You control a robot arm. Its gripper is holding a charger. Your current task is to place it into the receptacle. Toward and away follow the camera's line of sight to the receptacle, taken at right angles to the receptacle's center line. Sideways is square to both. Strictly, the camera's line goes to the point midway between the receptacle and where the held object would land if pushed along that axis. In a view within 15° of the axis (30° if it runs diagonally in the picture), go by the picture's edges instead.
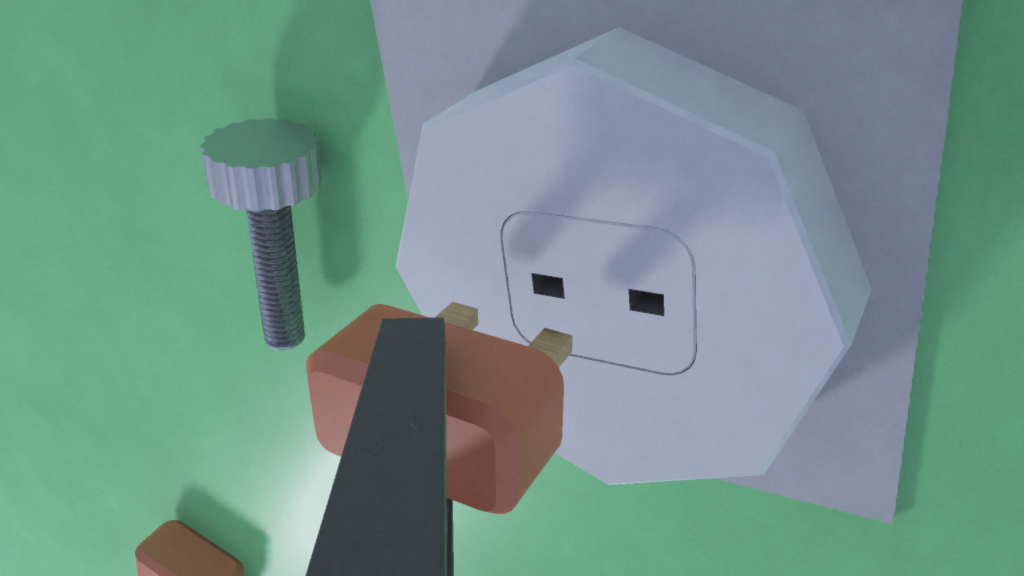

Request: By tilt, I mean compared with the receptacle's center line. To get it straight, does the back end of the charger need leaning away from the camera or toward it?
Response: Away from the camera
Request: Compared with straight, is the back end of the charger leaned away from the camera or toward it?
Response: Toward the camera
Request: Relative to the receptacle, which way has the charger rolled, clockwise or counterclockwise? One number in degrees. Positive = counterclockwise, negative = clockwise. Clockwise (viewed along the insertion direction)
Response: -6
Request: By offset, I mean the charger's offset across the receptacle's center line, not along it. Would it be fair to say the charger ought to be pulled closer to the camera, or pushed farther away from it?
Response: pulled
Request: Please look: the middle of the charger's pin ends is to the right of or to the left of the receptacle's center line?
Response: left
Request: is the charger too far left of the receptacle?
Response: yes
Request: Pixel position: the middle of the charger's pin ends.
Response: x=511, y=324
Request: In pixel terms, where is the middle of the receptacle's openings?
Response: x=595, y=293
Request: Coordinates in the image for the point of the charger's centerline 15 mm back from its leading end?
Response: x=476, y=361
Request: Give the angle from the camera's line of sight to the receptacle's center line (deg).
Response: 39
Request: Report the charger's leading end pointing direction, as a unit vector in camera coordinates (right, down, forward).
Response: [0.47, -0.45, 0.76]
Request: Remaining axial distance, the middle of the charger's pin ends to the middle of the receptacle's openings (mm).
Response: 8.2 mm
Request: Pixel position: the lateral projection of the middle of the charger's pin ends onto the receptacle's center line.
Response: x=578, y=314
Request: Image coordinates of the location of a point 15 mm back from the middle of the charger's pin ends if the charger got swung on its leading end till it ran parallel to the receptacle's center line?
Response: x=475, y=363
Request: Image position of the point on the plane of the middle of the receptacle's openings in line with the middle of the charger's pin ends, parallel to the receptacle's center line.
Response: x=529, y=305
